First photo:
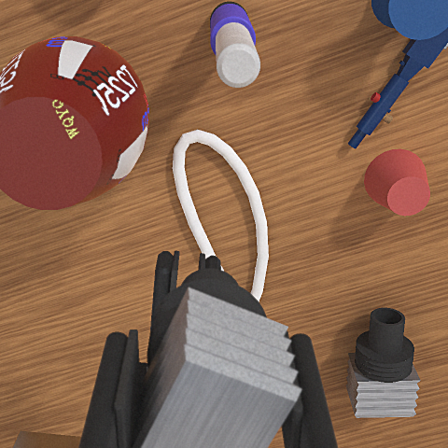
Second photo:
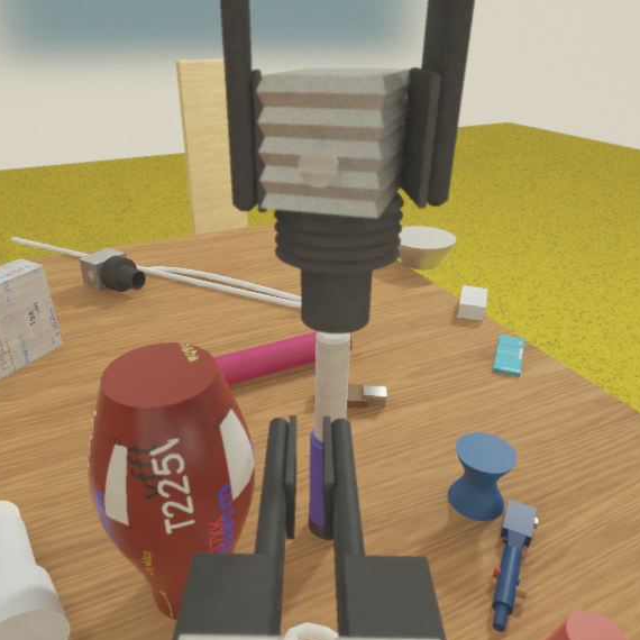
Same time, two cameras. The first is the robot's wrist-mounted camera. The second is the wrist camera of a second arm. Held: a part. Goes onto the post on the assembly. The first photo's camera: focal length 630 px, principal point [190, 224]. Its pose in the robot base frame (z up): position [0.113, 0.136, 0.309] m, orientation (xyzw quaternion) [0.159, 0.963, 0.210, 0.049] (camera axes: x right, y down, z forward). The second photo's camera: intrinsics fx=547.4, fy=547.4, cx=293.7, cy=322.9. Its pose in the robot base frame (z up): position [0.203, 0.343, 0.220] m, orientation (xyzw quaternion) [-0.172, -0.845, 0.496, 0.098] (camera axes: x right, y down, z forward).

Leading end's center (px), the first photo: [209, 295]
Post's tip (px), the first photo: [238, 66]
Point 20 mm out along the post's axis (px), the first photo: [241, 80]
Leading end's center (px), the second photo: [335, 318]
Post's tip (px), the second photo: [333, 332]
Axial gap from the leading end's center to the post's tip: 38.9 mm
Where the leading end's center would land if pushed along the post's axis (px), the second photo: [330, 431]
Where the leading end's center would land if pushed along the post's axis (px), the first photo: [209, 237]

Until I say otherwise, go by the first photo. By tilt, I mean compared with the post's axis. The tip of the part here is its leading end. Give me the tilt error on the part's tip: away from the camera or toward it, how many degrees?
Away from the camera, 2°

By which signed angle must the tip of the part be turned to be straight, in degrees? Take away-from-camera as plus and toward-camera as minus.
-2°

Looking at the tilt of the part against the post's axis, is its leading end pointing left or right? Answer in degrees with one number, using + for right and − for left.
0

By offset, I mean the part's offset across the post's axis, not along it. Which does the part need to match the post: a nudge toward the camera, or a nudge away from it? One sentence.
It needs a nudge toward the camera.

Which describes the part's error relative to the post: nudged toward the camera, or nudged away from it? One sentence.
It's nudged away from the camera.
